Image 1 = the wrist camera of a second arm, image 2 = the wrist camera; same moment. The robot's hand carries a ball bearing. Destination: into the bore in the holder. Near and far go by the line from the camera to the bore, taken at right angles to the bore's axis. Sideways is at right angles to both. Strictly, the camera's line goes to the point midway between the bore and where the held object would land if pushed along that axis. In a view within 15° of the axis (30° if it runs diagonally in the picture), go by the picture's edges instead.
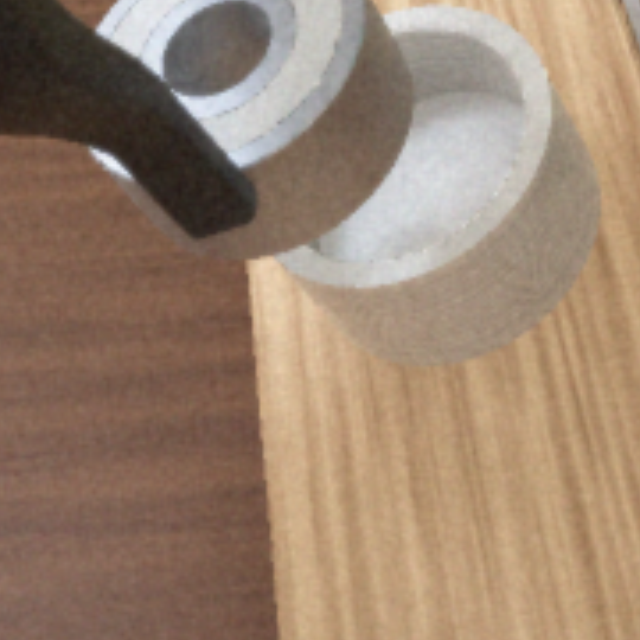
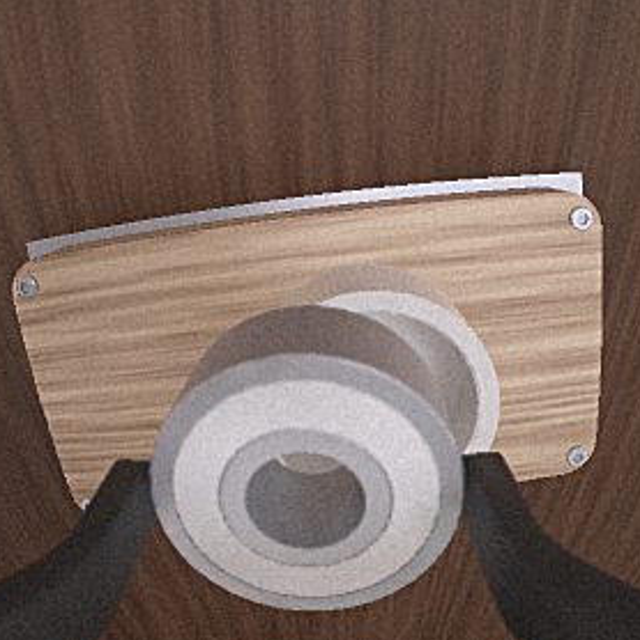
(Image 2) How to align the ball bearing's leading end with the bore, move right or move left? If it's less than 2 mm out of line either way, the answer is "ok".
Right
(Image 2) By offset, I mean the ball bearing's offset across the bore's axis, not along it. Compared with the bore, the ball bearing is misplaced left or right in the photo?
Left
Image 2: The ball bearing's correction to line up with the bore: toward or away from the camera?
Away
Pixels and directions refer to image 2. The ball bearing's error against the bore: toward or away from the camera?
Toward
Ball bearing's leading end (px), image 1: (273, 126)
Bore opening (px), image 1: (393, 137)
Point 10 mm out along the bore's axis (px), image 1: (363, 95)
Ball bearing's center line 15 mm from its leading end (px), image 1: (222, 55)
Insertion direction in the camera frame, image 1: [0.37, 0.63, 0.69]
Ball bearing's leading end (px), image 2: (312, 432)
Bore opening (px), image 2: (374, 416)
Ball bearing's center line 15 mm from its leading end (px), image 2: (305, 495)
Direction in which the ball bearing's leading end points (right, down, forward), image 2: [0.01, -0.36, 0.93]
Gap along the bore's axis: 21 mm
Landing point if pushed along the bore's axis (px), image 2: (315, 376)
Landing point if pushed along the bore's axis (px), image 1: (342, 213)
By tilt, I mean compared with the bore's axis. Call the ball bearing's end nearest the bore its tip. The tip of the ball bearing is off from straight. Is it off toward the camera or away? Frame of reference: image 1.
away
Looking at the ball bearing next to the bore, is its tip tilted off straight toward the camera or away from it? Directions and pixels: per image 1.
Its tip is tilted off away from the camera.
